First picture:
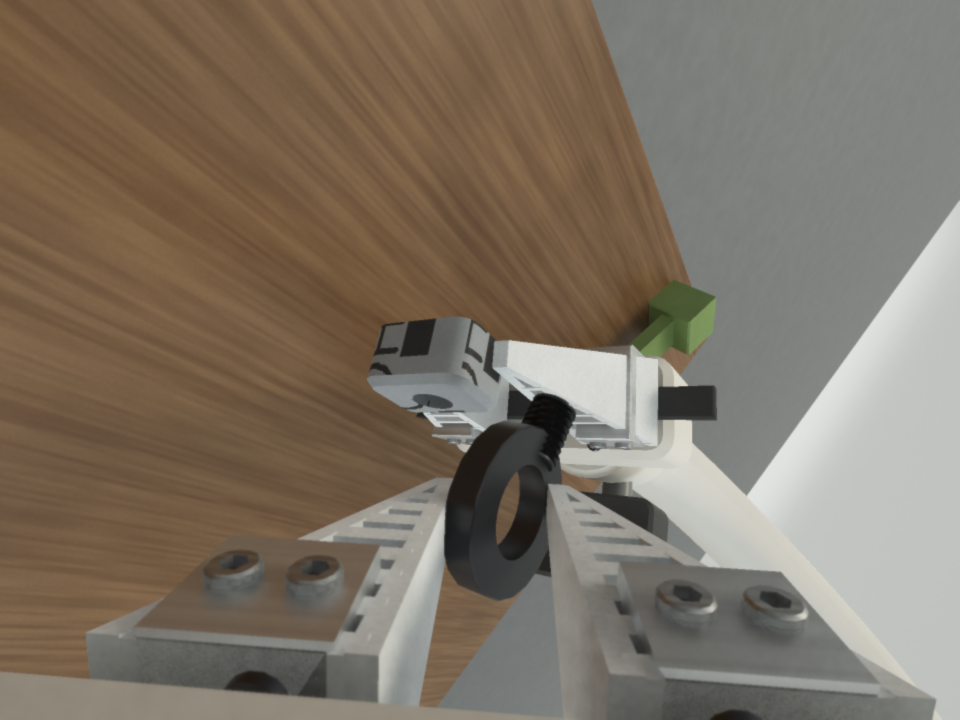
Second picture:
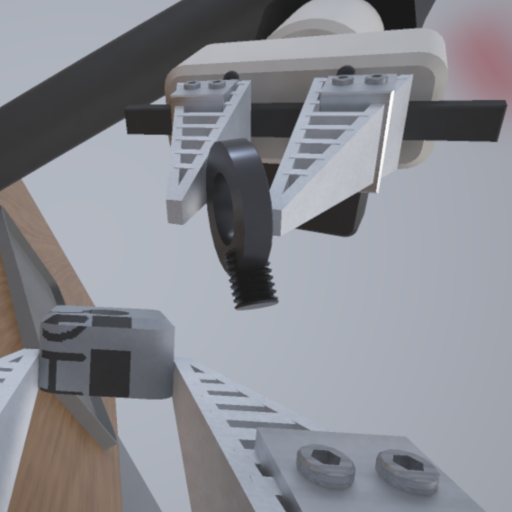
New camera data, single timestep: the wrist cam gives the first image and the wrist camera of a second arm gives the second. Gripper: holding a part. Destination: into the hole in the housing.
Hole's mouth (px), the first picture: [432, 401]
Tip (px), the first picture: [554, 406]
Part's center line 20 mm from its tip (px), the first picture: [517, 490]
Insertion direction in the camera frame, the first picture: [0.17, -0.91, 0.38]
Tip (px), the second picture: [256, 306]
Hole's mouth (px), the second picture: [106, 312]
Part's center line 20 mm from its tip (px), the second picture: [238, 222]
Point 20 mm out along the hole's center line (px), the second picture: [110, 222]
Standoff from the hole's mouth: 2.6 mm
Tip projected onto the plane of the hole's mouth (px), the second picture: [256, 318]
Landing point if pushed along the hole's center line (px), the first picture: [556, 394]
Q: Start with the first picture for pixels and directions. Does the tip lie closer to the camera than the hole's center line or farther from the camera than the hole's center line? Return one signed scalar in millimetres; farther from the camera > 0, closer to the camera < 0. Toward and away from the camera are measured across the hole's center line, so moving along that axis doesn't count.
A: -19.7
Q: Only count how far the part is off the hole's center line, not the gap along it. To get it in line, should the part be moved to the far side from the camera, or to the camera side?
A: To the far side from the camera, 19.7 mm.
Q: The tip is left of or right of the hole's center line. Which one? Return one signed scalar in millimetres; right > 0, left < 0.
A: 27.4
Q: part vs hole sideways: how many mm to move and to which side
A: 27.4 mm, left
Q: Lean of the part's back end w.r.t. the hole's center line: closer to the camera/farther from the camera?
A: Closer
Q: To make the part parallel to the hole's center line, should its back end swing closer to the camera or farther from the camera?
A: Farther
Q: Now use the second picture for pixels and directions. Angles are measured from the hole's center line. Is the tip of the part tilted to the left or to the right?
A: The tip is tilted to the right.
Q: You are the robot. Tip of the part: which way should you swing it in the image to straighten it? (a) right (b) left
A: b
